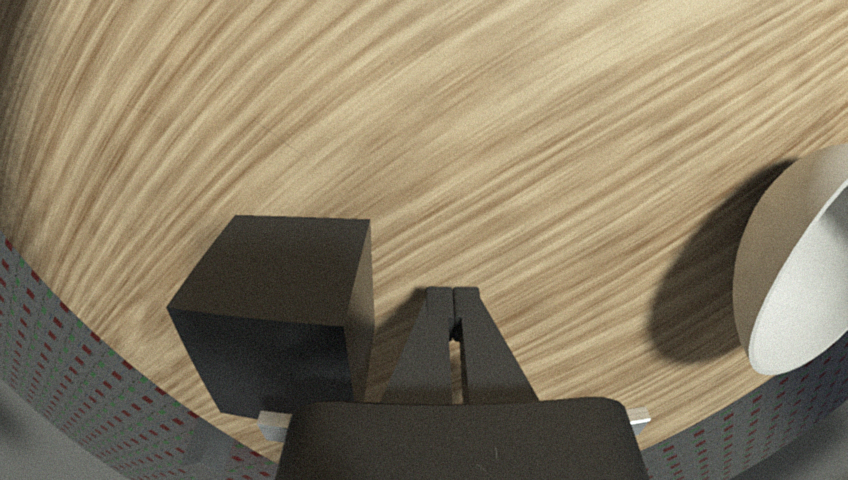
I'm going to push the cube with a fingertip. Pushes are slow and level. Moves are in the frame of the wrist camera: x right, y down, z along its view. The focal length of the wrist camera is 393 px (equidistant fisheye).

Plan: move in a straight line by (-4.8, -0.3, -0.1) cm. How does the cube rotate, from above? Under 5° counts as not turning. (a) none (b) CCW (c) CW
a

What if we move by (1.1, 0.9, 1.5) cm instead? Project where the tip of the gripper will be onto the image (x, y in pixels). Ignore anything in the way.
(473, 313)

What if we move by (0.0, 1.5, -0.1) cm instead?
(451, 333)

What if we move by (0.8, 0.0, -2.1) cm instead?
(477, 307)
